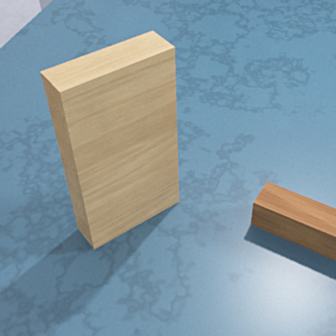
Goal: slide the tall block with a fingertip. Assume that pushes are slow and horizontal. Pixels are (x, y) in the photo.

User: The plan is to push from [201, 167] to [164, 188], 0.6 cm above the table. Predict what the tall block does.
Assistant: It slides along with almost no turn.

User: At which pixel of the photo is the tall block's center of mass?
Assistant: [121, 147]

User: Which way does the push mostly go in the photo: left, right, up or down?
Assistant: left
